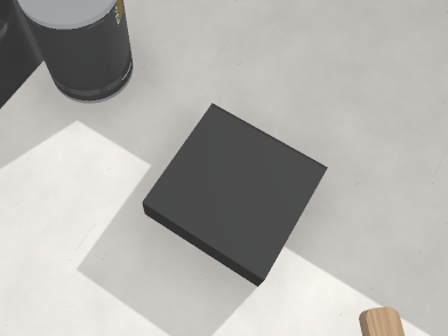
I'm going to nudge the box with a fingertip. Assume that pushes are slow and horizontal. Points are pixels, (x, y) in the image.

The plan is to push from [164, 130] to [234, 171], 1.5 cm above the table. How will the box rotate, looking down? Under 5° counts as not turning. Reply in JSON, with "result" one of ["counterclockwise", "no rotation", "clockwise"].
{"result": "clockwise"}
